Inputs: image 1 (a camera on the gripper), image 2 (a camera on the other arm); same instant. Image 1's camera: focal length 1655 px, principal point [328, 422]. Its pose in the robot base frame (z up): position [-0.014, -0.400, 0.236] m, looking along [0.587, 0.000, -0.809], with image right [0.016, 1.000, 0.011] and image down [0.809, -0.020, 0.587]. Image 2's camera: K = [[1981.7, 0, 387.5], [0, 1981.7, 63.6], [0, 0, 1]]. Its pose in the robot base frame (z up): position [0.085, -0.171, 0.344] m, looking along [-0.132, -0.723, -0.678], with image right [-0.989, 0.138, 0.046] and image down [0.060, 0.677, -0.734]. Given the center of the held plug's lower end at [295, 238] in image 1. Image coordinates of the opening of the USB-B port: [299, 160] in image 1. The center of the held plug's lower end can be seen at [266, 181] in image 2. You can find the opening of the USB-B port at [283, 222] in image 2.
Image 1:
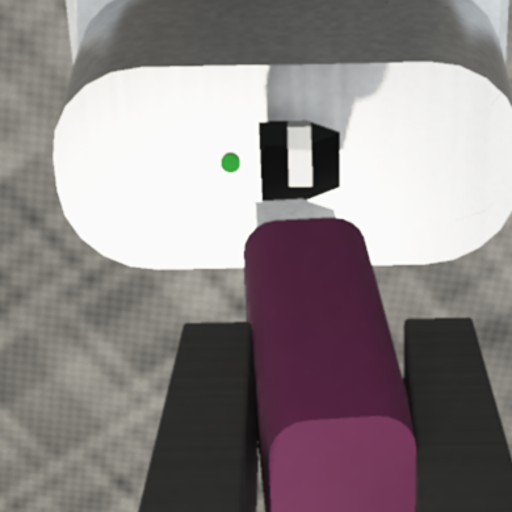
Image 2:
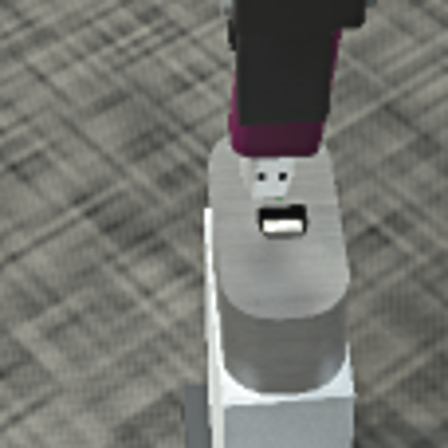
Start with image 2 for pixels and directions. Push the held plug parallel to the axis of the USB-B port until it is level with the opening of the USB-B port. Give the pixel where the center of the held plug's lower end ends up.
[266, 221]
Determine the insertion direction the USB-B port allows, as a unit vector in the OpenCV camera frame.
[-0.05, 0.73, 0.68]
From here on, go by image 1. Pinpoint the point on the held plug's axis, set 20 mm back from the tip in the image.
[313, 337]
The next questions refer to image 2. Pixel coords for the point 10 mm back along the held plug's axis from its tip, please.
[272, 143]
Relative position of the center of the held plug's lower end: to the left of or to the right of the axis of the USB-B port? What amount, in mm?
2.9 mm left
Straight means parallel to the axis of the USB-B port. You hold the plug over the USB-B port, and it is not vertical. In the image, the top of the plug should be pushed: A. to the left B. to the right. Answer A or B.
A
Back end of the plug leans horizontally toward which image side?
Right
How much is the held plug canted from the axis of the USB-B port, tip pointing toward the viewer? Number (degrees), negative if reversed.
-4.1
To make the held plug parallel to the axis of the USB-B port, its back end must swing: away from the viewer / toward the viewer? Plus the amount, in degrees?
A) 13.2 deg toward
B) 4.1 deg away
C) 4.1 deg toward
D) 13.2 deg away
B
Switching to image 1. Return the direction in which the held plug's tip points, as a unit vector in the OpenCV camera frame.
[-0.09, -0.51, 0.86]
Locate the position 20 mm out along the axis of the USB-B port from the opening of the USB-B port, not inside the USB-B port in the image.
[299, 266]
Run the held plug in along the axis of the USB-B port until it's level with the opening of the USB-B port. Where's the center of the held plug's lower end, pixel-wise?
[296, 187]
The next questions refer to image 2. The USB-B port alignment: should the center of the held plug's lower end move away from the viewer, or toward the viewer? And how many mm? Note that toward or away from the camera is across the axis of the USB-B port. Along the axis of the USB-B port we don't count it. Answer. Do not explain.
0.1 mm toward
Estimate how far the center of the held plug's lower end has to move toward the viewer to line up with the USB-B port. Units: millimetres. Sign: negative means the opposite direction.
+0.1
